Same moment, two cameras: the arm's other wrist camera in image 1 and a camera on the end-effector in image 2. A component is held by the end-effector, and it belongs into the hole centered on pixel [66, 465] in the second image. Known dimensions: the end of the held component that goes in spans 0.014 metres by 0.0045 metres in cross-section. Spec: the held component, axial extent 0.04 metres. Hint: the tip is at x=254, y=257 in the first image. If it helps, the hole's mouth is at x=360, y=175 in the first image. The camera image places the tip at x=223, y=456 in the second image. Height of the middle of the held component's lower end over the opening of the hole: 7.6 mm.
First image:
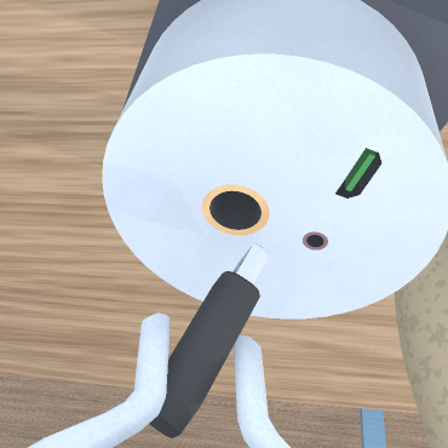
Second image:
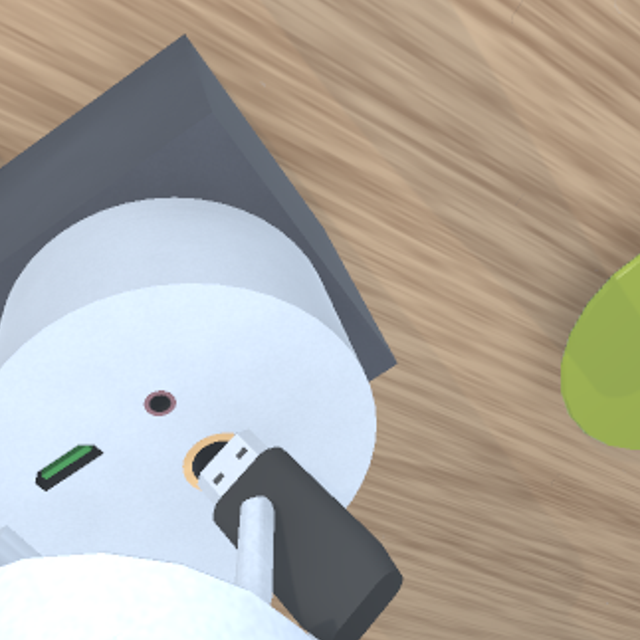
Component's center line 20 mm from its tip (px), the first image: x=211, y=332
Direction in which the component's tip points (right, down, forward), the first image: [0.51, -0.66, 0.55]
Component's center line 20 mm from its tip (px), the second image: x=287, y=525
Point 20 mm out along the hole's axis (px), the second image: x=57, y=547
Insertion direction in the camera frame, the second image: [-0.19, -0.46, 0.87]
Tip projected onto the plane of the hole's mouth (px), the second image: x=219, y=430
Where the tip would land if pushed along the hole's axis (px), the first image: x=257, y=234
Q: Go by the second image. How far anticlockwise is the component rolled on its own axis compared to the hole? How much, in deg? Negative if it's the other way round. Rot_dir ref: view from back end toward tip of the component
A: 0
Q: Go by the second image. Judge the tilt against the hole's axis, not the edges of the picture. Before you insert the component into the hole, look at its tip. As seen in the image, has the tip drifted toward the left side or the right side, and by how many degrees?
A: The left side, 26 degrees
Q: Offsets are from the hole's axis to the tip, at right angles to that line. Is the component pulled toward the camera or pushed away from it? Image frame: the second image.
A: pulled
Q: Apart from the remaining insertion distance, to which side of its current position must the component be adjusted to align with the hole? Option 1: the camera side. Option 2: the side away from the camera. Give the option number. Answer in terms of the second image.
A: 2
